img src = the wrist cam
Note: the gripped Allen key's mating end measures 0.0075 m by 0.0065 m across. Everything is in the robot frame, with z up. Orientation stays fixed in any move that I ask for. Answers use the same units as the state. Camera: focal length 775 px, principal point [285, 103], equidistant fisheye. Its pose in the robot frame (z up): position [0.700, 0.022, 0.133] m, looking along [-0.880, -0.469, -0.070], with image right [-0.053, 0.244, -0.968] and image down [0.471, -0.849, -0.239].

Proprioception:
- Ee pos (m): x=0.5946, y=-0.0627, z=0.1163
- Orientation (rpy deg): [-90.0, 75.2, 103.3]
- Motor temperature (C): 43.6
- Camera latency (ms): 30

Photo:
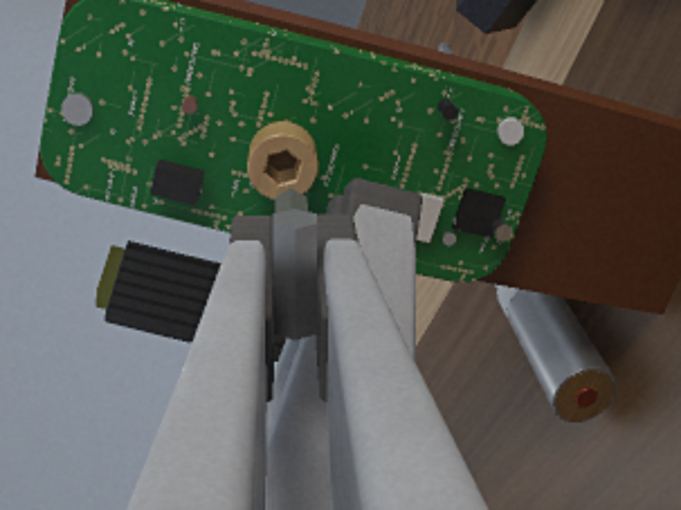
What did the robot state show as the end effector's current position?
x=0.5946, y=-0.0627, z=0.1163
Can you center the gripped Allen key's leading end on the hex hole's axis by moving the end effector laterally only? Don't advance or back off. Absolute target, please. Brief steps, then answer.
Now at x=0.5946, y=-0.0627, z=0.1163
Move by x=-0.0009, y=0.0037, z=0.0026
x: 0.5946 - 0.0009 = 0.5937
y: -0.0627 + 0.0037 = -0.0590
z: 0.1163 + 0.0026 = 0.1189
Answer: x=0.5937, y=-0.0590, z=0.1189
